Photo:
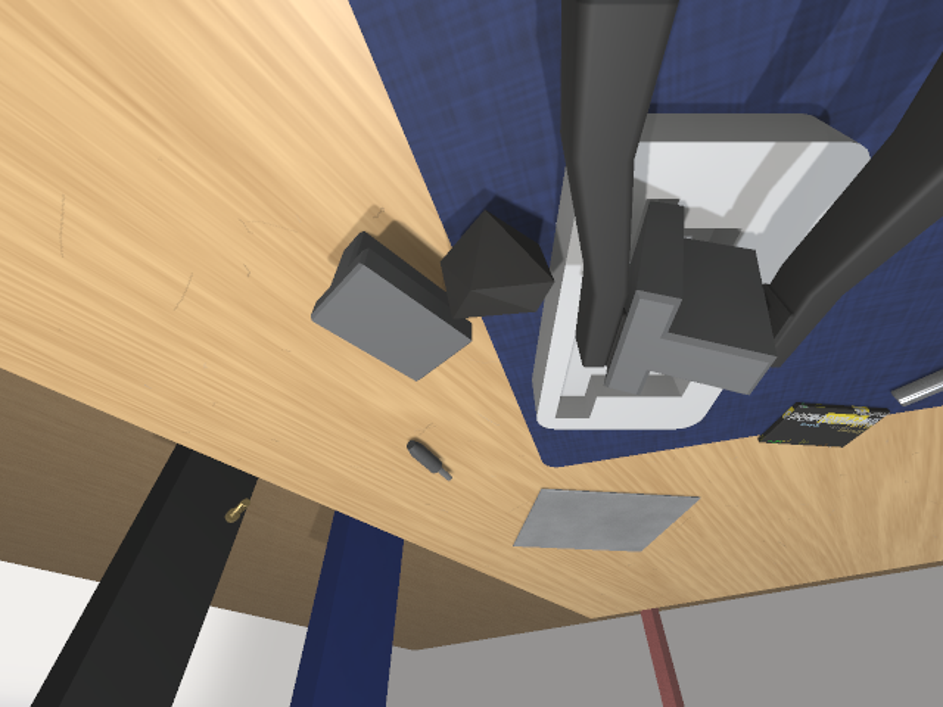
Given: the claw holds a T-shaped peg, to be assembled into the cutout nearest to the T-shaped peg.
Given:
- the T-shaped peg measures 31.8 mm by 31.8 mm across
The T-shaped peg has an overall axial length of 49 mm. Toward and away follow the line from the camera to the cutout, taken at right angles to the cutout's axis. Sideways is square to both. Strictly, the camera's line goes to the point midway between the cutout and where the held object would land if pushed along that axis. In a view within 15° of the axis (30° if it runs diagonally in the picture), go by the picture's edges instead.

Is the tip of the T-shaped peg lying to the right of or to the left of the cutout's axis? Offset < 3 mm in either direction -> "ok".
ok

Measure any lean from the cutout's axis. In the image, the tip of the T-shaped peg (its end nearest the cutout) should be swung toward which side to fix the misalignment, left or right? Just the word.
left

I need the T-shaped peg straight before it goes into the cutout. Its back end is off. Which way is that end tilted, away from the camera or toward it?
Toward the camera.
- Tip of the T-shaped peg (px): (688, 256)
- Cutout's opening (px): (682, 247)
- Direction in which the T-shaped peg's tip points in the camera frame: [0.35, -0.66, 0.67]
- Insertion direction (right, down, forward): [0.00, -0.72, 0.70]
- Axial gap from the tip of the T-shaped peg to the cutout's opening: 5.5 mm
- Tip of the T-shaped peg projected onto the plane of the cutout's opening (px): (682, 247)
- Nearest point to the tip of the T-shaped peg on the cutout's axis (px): (688, 256)
